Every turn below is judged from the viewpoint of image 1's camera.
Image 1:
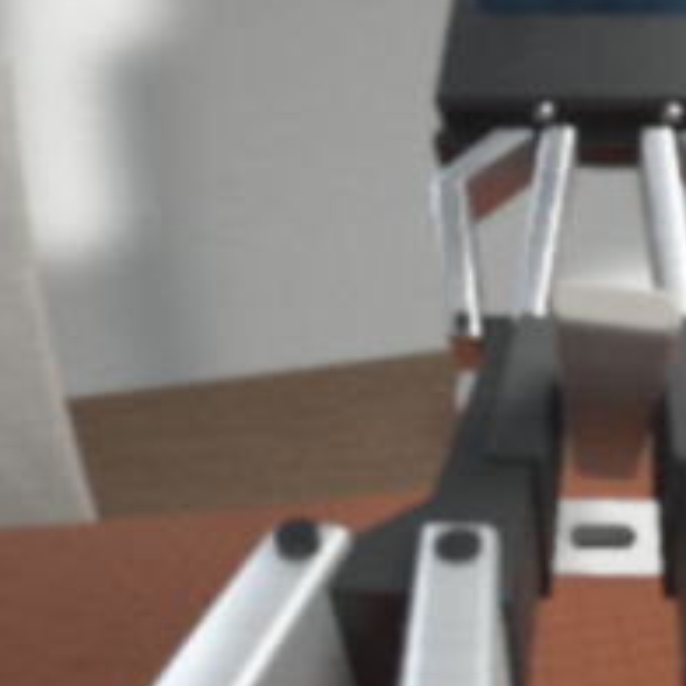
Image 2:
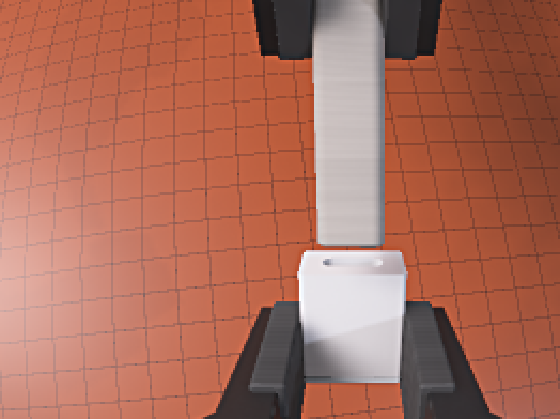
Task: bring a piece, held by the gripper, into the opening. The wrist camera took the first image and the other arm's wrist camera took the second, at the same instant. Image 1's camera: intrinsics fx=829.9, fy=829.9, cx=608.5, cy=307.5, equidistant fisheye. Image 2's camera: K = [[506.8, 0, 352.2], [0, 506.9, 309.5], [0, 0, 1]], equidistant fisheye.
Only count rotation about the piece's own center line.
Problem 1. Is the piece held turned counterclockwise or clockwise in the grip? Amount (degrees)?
clockwise, 7.0 degrees
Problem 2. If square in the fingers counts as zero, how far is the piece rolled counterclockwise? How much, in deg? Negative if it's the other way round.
-7.0
